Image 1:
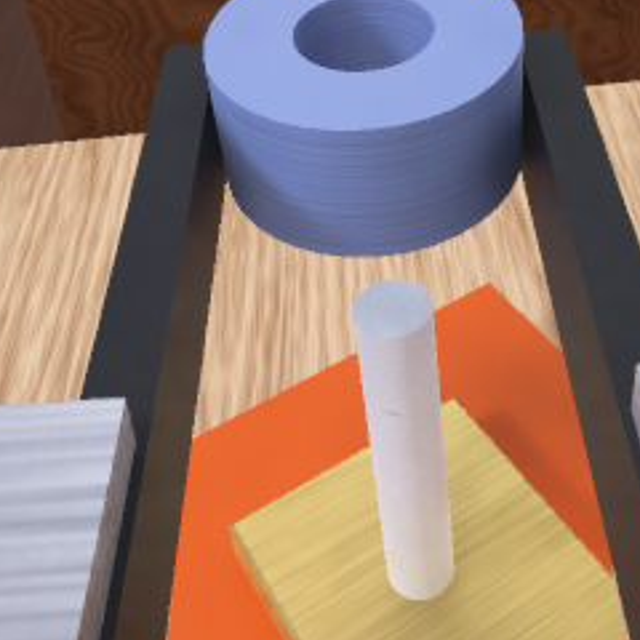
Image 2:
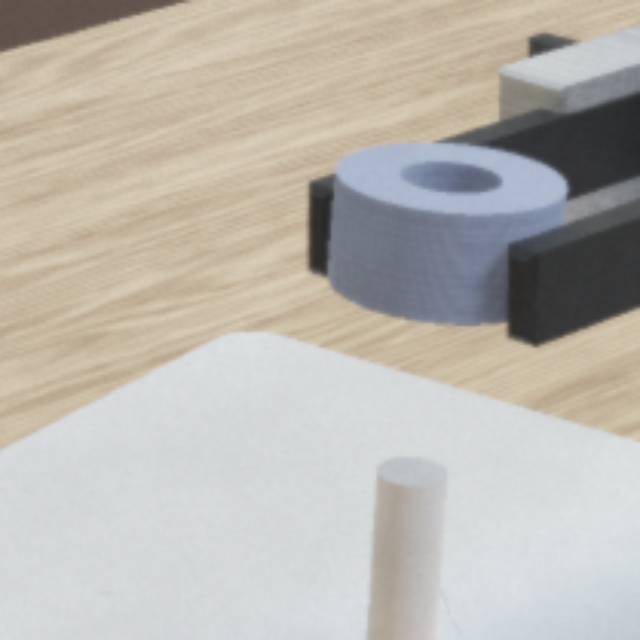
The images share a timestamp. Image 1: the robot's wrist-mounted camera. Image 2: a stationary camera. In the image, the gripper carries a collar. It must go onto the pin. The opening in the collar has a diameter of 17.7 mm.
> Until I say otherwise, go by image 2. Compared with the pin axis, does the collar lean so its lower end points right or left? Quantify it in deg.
Left, 1.1°
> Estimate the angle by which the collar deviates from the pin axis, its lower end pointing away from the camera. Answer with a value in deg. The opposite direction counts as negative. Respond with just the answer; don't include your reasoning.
-2.5
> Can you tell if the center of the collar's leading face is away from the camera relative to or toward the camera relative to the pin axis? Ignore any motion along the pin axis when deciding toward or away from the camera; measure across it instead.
Away
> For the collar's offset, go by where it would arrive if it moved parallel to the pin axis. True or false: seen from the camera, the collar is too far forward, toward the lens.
False
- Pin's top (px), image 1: [392, 307]
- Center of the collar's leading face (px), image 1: [375, 153]
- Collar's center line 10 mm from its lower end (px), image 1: [369, 93]
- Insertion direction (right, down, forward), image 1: [0.06, 0.84, 0.53]
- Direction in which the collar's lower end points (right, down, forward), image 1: [0.05, 0.82, 0.57]
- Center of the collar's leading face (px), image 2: [441, 286]
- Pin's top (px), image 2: [412, 471]
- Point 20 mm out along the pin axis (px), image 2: [419, 366]
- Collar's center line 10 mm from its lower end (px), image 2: [446, 231]
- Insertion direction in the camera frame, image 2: [-0.04, 0.94, 0.33]
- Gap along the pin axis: 33.6 mm
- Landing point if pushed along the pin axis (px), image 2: [430, 464]
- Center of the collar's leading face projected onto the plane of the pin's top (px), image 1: [394, 330]
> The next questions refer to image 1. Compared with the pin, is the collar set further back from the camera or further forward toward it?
Further forward
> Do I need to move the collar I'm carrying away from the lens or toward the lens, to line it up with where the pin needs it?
I need to move it away from the lens.
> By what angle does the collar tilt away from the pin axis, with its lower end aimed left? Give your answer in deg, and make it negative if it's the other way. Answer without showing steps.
0.7
